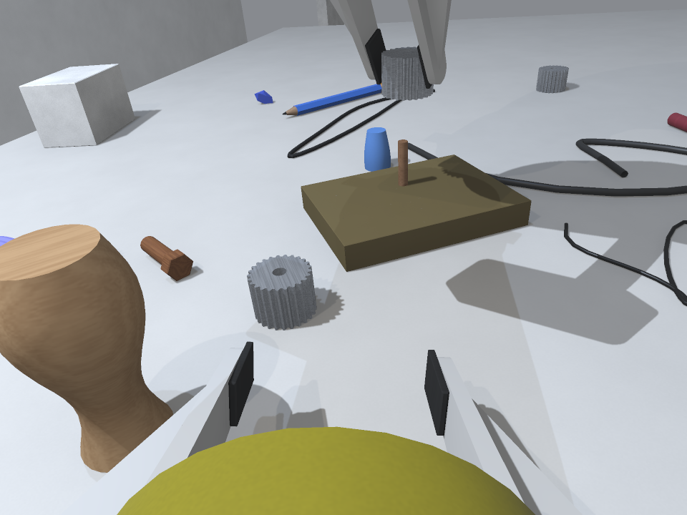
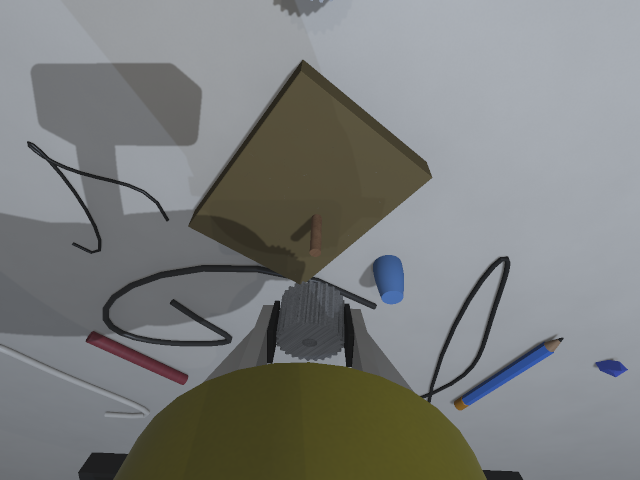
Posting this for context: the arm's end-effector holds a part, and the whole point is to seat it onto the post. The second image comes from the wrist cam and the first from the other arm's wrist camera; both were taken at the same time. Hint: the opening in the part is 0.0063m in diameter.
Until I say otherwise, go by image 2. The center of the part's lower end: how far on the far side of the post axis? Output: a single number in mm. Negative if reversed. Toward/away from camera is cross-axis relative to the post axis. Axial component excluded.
5.5

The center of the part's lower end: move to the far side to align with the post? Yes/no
No
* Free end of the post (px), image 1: (402, 141)
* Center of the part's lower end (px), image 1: (407, 93)
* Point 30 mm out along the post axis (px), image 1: (402, 87)
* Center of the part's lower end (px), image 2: (313, 301)
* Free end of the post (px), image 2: (315, 252)
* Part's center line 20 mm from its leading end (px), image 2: (309, 340)
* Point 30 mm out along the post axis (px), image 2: (313, 302)
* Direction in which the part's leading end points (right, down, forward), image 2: [0.06, -0.66, 0.75]
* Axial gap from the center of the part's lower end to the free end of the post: 25.6 mm
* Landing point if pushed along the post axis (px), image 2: (314, 260)
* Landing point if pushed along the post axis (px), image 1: (407, 138)

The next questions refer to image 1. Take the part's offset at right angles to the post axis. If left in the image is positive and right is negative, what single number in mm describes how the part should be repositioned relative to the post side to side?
+2.7 mm
